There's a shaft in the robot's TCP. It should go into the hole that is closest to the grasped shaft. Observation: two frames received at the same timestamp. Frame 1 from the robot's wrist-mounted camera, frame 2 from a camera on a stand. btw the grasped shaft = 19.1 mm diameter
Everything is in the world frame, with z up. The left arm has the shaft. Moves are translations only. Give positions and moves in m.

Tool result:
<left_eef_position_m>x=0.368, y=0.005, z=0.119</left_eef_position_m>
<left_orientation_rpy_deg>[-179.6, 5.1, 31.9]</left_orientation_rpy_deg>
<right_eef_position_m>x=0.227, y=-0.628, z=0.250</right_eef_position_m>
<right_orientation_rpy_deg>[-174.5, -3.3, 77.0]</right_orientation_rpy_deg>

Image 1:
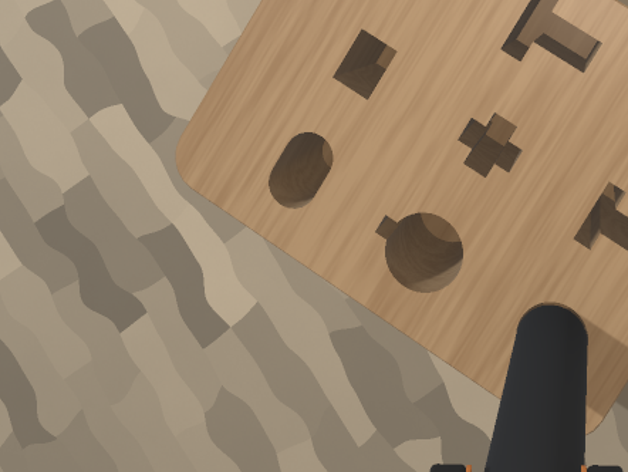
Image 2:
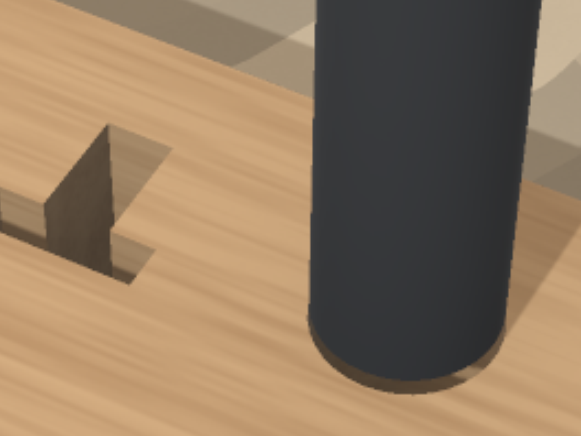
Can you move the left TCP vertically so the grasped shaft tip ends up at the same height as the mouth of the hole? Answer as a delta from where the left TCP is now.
x=0.000, y=0.000, z=0.000
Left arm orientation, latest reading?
[-179.6, 5.1, 31.9]
